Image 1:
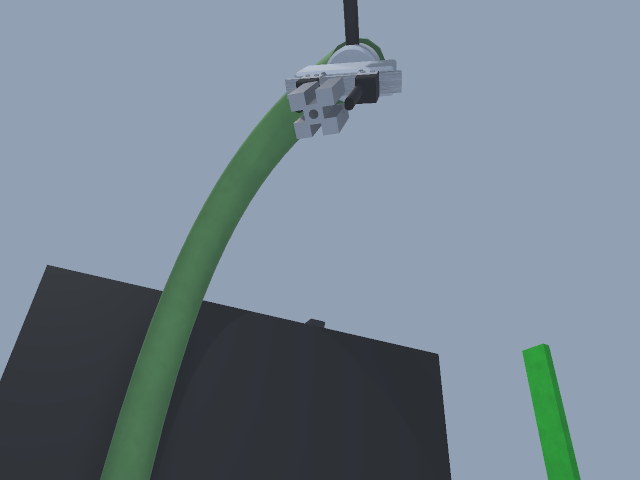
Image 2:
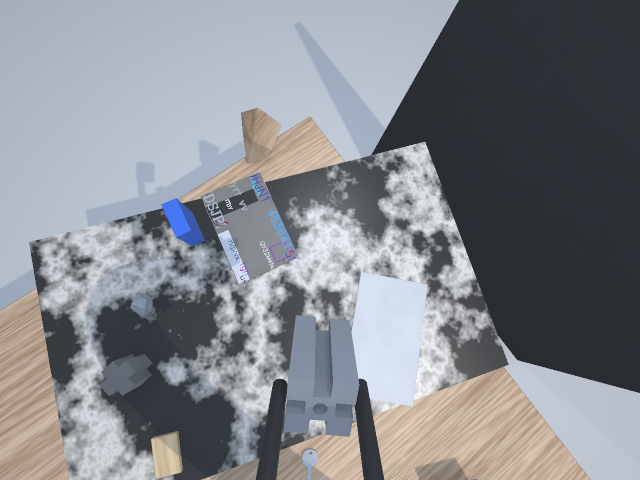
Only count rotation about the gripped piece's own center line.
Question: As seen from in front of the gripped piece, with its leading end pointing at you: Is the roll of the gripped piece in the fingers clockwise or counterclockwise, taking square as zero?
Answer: counterclockwise
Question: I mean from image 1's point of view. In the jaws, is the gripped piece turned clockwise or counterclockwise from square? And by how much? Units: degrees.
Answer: 6° counterclockwise
